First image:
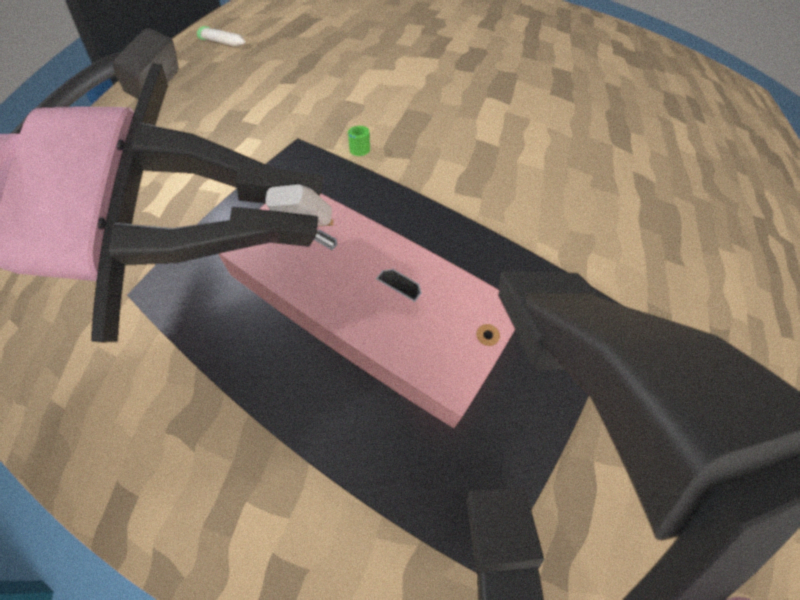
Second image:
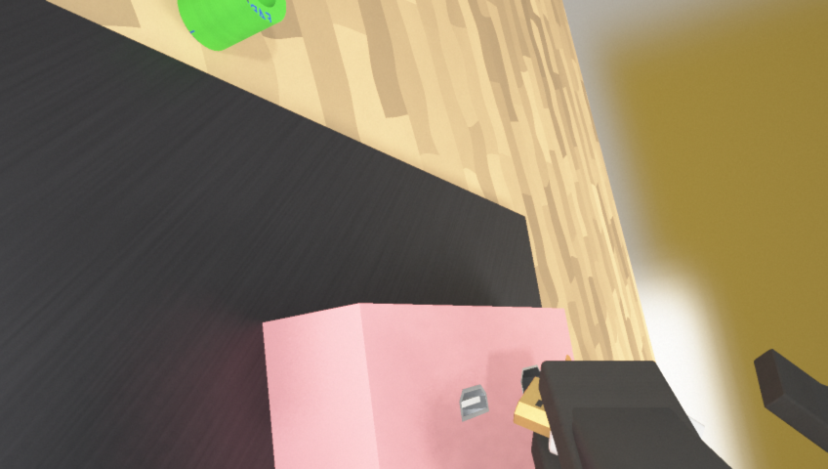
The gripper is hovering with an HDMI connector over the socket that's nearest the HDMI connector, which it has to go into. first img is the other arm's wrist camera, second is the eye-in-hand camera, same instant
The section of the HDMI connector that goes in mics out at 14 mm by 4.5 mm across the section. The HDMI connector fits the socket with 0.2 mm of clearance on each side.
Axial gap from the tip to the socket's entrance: 1.28 cm
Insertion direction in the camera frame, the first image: [-0.01, 0.49, 0.87]
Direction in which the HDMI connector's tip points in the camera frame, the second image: [-0.84, -0.23, 0.48]
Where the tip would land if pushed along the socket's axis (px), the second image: (474, 401)
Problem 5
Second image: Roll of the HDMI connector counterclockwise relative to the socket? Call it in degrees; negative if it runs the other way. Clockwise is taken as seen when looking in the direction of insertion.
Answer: +29
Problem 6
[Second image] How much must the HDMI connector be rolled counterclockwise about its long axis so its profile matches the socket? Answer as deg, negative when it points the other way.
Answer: -29
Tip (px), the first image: (320, 221)
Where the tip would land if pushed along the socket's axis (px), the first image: (323, 238)
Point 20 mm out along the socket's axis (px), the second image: (556, 393)
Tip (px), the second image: (525, 396)
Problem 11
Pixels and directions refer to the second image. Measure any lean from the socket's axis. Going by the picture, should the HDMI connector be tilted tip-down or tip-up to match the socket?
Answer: tip-down
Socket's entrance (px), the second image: (474, 401)
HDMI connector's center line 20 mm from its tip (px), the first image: (301, 208)
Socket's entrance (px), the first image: (323, 238)
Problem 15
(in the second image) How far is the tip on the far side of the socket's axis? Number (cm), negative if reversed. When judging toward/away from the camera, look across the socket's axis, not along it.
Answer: 0.00
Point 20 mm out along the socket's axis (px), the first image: (317, 211)
